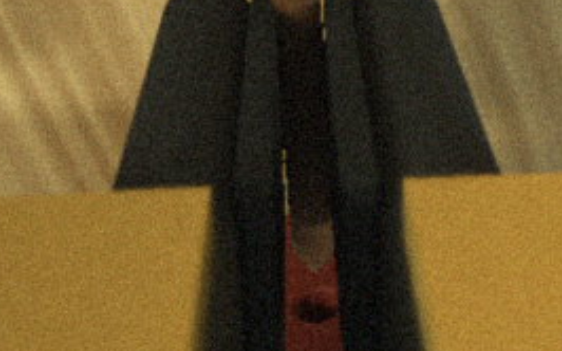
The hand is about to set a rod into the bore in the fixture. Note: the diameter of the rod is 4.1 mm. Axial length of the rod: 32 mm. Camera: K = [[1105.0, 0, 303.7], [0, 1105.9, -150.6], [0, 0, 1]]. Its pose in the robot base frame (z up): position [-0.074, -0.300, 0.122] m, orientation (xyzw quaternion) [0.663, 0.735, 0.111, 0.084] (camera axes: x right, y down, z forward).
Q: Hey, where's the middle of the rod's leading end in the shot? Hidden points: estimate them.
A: (314, 266)
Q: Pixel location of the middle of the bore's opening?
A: (318, 304)
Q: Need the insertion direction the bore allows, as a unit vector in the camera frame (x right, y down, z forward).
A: [0.20, 0.94, 0.27]
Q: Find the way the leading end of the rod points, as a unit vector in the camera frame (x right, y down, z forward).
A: [0.06, 0.93, 0.37]
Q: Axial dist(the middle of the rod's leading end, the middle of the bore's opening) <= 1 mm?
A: no
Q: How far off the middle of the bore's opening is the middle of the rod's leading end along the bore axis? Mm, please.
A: 4 mm
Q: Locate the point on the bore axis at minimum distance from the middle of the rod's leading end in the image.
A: (310, 271)
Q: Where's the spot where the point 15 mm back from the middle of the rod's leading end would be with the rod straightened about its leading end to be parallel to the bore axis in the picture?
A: (281, 123)
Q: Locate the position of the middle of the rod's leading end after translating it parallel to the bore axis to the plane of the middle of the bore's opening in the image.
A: (322, 299)
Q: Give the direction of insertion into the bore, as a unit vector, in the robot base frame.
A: [0.95, 0.30, 0.00]
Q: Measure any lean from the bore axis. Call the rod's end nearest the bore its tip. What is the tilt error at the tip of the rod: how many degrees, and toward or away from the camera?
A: 7° away from the camera
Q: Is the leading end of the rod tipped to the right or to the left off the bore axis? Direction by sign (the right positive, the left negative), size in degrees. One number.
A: -7
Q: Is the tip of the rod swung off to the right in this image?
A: No.
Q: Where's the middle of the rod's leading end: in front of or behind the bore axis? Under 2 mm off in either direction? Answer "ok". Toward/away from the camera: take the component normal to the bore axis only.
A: ok
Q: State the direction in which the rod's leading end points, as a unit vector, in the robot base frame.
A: [0.98, 0.16, -0.10]
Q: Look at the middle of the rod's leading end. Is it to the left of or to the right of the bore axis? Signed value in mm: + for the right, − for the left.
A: 0
